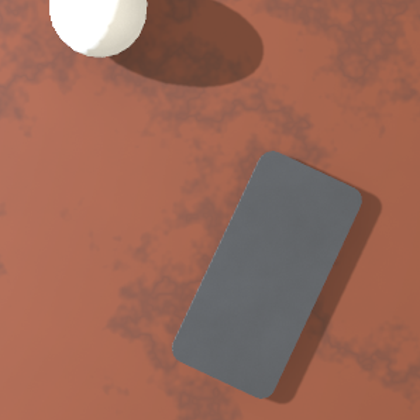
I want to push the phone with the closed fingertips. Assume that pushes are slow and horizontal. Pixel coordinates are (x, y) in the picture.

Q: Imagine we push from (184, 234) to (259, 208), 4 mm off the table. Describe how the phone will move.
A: It slides, and turns clockwise by about 15° (seen from above).
